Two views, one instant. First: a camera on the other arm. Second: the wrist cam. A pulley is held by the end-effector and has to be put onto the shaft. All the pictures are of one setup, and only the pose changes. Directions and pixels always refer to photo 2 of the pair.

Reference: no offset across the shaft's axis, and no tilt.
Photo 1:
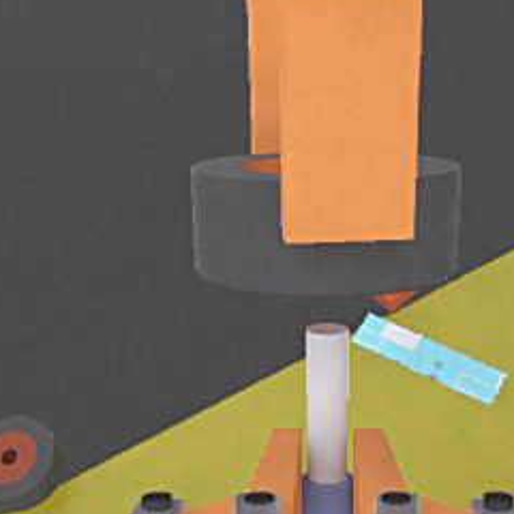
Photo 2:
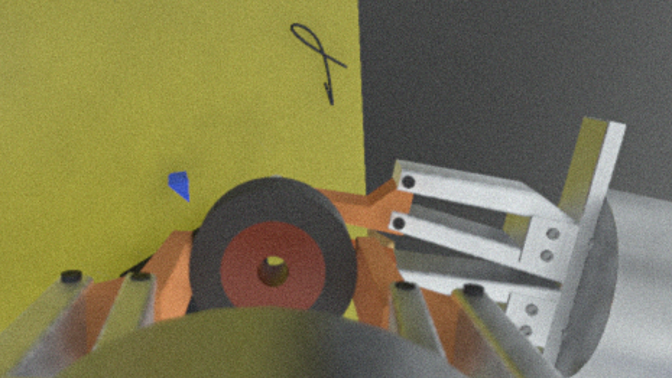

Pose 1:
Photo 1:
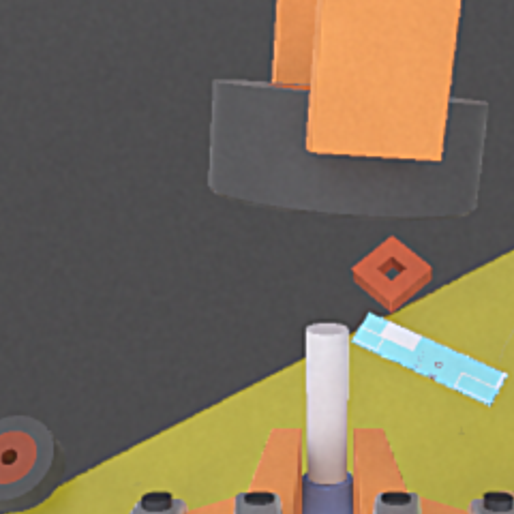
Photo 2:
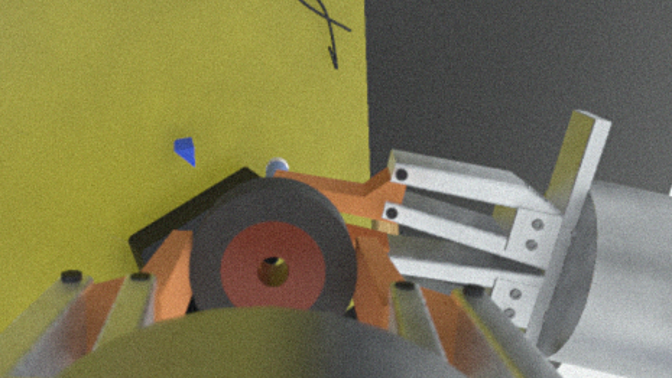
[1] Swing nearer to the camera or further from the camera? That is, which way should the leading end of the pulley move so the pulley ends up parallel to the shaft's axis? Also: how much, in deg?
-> Nearer, 5°

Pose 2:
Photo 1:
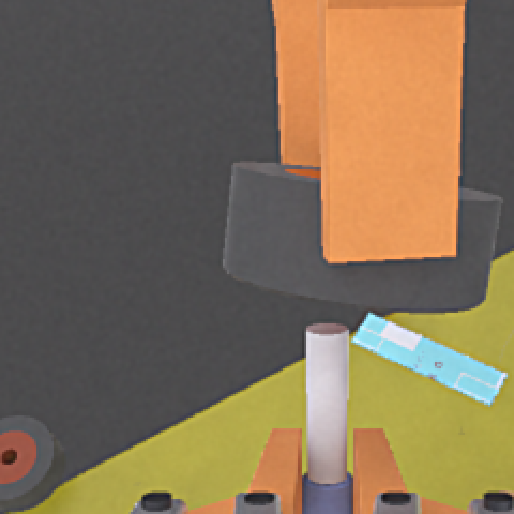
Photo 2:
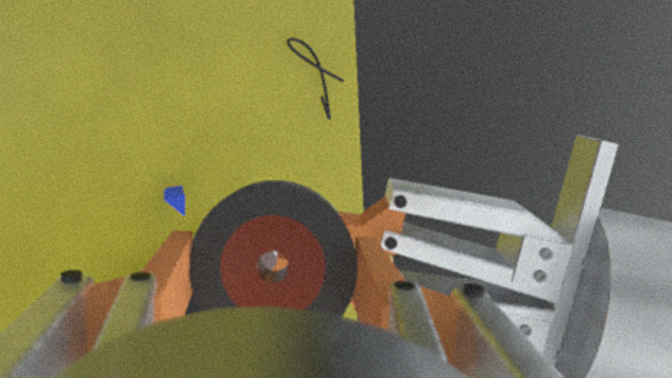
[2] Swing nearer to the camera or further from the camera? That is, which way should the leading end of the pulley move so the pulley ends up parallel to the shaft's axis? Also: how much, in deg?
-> Nearer, 8°

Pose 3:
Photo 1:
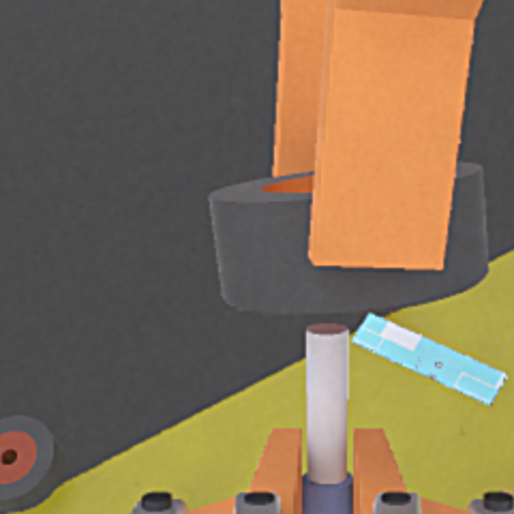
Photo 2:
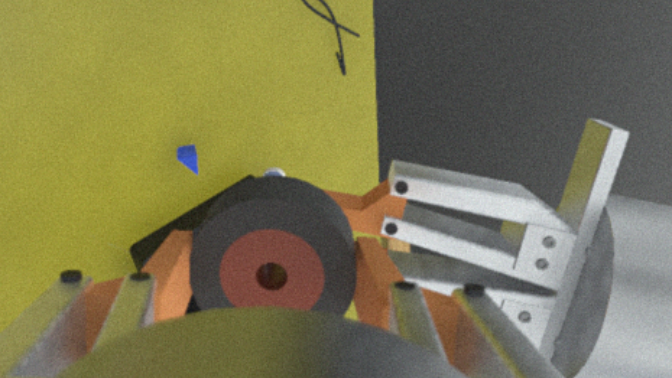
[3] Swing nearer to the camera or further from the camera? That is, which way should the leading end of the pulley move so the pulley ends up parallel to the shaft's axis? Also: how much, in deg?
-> Further, 6°

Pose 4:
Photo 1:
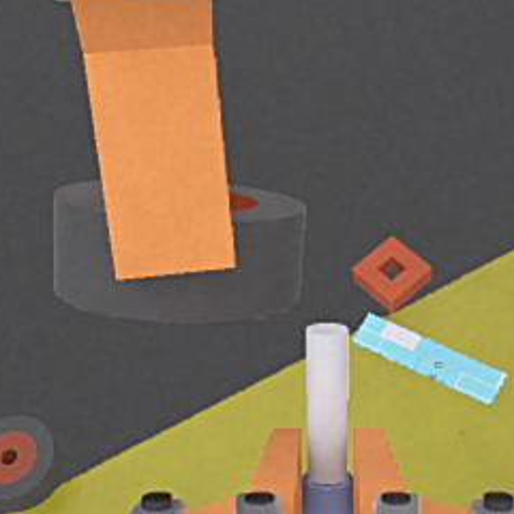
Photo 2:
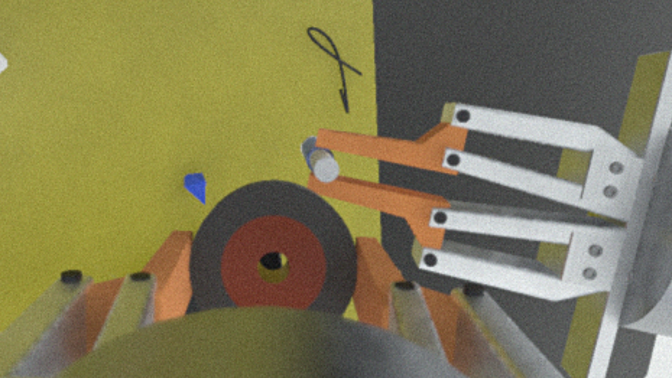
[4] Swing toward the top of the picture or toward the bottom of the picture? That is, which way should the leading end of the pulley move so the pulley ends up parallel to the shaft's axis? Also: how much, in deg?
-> Up, 5°

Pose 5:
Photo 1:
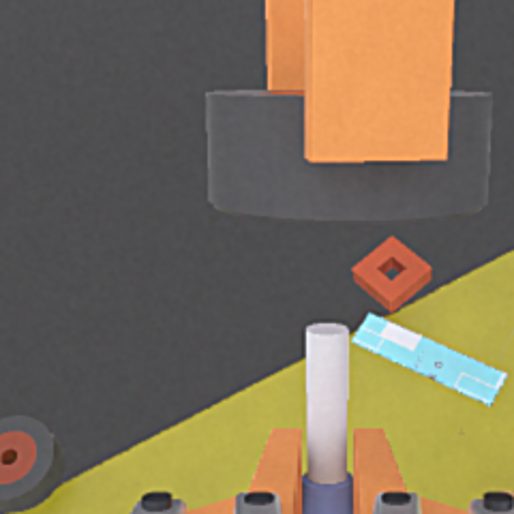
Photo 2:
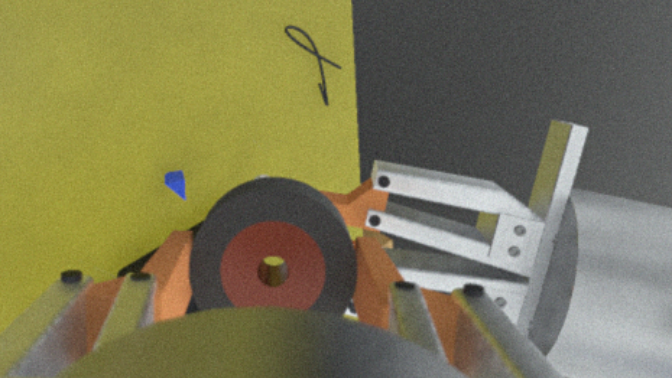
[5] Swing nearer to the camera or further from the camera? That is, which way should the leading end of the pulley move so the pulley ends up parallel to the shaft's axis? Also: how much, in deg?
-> 0°
